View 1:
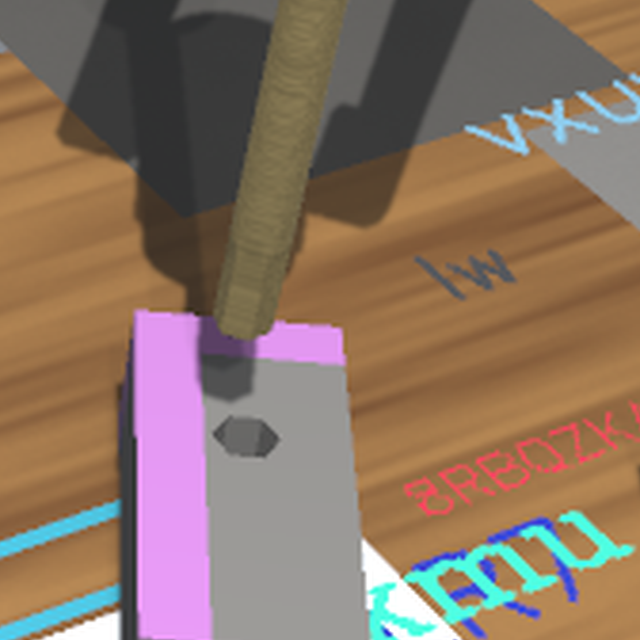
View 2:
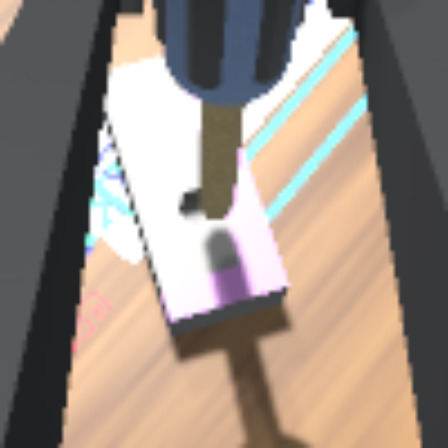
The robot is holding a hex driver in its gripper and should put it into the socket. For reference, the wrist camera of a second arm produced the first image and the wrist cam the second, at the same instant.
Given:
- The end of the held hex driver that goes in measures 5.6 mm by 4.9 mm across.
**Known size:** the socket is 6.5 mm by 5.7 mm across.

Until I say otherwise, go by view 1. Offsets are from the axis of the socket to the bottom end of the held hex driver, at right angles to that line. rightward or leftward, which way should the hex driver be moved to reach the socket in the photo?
rightward

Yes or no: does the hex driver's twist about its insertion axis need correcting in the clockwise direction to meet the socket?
No

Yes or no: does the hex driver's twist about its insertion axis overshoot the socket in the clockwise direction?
Yes

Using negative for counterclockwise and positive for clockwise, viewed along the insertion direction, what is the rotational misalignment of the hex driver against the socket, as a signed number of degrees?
+18°

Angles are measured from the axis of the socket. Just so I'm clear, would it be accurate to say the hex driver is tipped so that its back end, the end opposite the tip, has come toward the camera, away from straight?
No

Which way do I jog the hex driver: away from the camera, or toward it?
toward
